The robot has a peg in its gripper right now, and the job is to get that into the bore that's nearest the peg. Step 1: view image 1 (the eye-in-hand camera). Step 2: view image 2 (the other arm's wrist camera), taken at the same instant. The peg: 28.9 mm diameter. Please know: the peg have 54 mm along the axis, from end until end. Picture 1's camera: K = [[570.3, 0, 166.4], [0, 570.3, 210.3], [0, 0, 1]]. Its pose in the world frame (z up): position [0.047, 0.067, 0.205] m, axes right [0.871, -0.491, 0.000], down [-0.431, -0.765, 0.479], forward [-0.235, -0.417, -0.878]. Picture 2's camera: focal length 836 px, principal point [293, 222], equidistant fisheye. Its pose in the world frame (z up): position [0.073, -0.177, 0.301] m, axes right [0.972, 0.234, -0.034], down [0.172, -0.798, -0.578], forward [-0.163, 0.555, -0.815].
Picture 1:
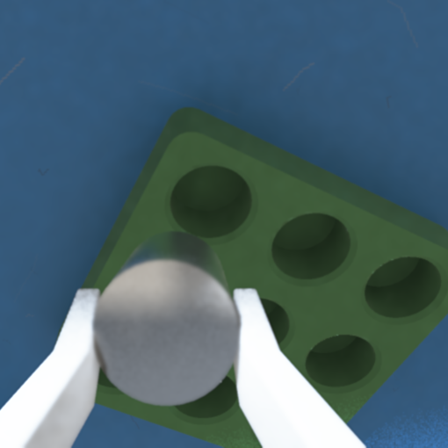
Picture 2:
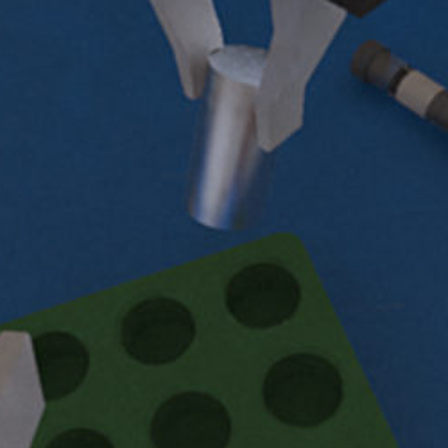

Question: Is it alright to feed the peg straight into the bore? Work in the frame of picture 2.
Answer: Not yet. Tilt the peg's rear end 17° to the left and 18° toward the viewer, pivoting on its tip. Shift the peg 9.2 mm to the right and 10.3 mm toward the viewer. Then push it straight in.
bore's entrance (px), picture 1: [211, 205]
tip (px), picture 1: [174, 280]
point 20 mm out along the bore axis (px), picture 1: [215, 234]
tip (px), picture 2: [223, 204]
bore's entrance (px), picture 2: [262, 292]
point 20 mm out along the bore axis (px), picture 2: [258, 263]
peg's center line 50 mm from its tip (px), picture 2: [251, 75]
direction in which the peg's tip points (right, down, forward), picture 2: [-0.22, 0.80, 0.55]
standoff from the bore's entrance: 44.4 mm
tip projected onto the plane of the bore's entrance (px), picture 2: [235, 273]
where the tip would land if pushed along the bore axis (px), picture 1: [172, 207]
